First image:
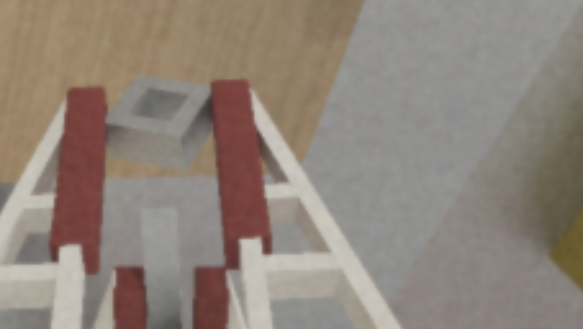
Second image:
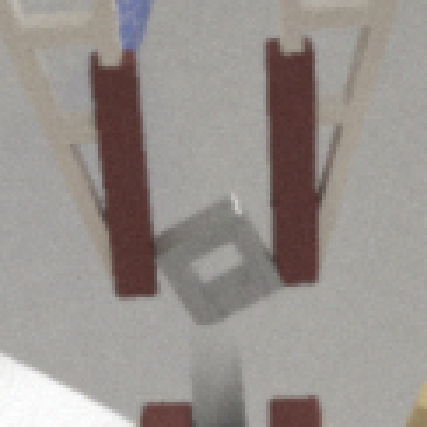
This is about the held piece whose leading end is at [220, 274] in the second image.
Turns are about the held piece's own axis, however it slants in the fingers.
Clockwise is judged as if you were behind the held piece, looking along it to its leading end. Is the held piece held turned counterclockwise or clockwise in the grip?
clockwise

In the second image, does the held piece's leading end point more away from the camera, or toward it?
toward

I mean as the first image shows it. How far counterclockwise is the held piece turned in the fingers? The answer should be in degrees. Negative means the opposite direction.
-25

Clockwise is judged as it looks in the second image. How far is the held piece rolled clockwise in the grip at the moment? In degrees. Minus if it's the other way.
-25

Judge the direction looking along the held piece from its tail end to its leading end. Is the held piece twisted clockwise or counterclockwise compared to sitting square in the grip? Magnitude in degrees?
clockwise, 25 degrees
